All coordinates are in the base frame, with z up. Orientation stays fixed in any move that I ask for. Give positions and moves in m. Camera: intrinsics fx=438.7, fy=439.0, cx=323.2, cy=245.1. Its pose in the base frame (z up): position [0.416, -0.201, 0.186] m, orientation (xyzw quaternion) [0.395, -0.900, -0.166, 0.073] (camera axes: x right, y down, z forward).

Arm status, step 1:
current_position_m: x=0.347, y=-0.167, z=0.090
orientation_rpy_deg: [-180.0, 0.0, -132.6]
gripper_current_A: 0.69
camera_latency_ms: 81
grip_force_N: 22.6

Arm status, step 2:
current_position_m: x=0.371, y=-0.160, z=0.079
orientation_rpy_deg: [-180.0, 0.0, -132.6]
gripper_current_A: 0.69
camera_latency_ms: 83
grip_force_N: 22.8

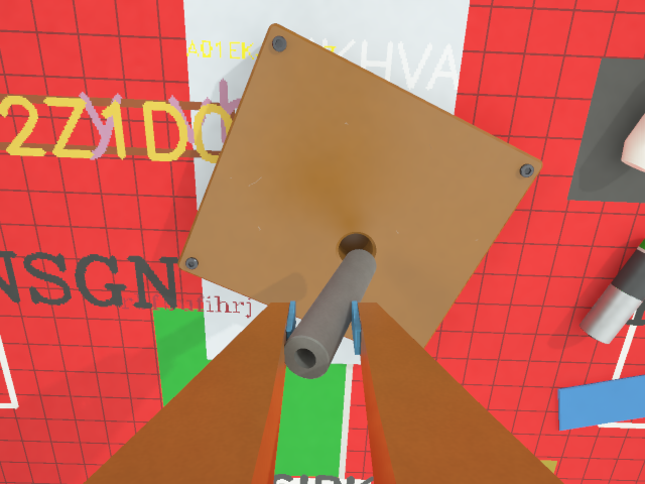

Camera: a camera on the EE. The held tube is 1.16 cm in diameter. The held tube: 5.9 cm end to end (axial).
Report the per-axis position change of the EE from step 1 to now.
x=0.024, y=0.007, z=-0.011

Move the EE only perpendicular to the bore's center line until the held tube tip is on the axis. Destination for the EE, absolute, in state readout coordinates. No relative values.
x=0.369, y=-0.158, z=0.079

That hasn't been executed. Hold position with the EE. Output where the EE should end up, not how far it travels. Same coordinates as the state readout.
x=0.371, y=-0.160, z=0.079
